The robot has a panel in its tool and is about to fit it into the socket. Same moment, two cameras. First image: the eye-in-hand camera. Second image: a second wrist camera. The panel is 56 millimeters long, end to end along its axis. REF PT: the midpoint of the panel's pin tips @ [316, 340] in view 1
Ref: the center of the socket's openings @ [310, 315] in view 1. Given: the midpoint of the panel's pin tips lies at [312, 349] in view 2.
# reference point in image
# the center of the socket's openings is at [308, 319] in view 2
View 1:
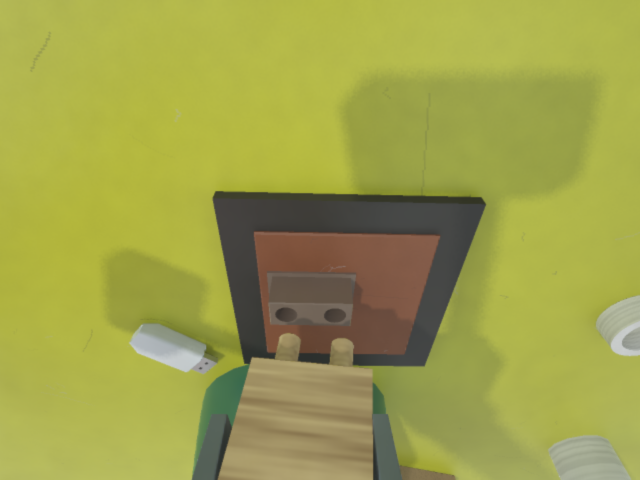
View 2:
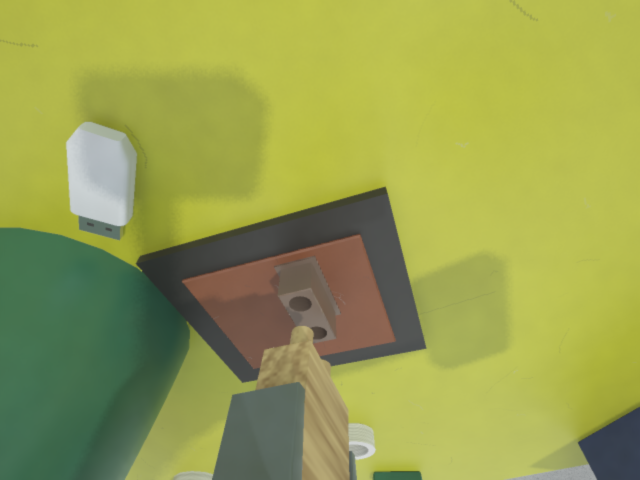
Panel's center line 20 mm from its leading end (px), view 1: [309, 395]
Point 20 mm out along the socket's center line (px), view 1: [309, 361]
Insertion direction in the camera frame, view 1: [0.00, -0.63, 0.78]
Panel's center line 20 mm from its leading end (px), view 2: [307, 399]
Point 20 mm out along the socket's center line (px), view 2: [307, 365]
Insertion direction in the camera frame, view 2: [0.00, -0.63, 0.78]
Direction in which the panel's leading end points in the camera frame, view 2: [0.05, -0.56, 0.83]
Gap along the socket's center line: 12.2 mm
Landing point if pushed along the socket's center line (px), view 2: [312, 322]
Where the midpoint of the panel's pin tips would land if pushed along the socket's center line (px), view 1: [316, 314]
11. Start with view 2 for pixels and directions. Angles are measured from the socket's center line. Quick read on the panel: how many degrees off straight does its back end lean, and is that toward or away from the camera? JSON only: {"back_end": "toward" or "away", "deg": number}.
{"back_end": "toward", "deg": 5}
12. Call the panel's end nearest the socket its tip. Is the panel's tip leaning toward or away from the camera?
It's leaning away from the camera.
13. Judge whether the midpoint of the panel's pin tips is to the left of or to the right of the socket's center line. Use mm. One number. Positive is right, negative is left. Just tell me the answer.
1.5
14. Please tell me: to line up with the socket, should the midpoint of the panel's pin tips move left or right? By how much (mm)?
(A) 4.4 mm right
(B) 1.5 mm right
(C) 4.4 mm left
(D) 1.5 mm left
D
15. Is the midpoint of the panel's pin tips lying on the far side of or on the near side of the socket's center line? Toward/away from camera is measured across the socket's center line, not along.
Far side
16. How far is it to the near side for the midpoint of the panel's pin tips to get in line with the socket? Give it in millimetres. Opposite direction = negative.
1.8
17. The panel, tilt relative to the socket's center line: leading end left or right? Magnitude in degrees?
3° right
